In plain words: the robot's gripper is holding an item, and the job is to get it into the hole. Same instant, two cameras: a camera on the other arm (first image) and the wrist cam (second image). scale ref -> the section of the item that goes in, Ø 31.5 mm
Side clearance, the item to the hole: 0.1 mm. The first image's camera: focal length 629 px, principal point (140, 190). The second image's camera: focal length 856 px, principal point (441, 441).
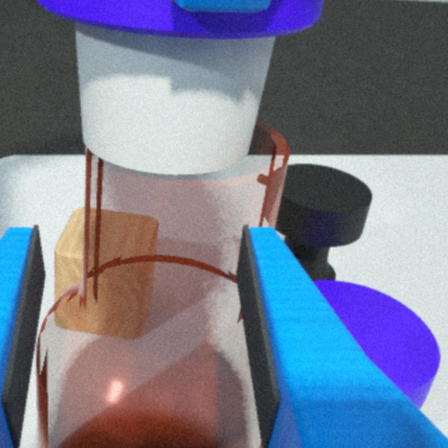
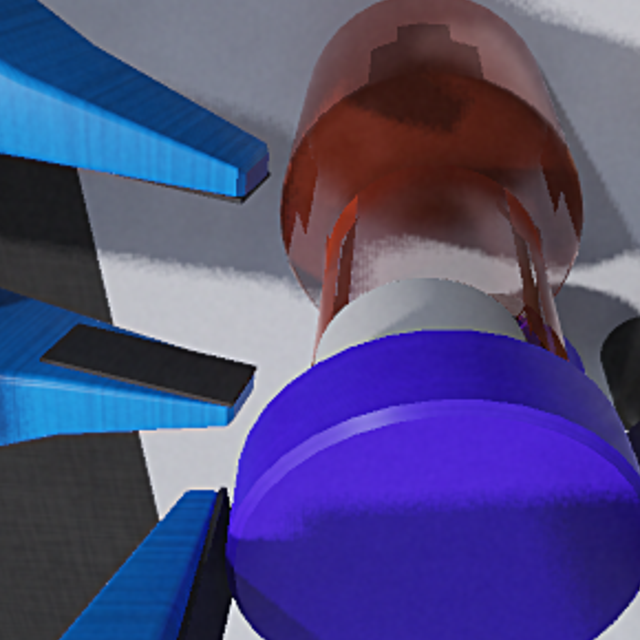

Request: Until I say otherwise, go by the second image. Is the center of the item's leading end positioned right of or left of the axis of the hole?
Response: Left
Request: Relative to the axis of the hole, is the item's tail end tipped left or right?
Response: Right
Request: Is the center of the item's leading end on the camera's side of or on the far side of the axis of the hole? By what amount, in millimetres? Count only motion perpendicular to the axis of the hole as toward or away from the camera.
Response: Camera's side, 5 mm
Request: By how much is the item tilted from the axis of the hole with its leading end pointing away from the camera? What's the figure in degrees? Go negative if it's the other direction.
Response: 0.0
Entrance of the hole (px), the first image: (187, 137)
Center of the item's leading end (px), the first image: (165, 139)
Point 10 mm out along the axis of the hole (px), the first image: (193, 84)
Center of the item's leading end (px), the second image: (422, 372)
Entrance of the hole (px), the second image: (440, 396)
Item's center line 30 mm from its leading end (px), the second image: (440, 537)
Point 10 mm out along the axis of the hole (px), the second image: (443, 443)
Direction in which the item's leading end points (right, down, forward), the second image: [-0.08, -0.65, 0.76]
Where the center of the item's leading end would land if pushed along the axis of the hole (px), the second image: (422, 369)
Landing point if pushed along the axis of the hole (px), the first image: (165, 144)
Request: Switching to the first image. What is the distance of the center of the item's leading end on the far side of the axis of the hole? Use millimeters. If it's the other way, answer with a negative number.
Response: -4
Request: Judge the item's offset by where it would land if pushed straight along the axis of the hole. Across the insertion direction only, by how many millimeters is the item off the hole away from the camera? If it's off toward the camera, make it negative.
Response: -4 mm
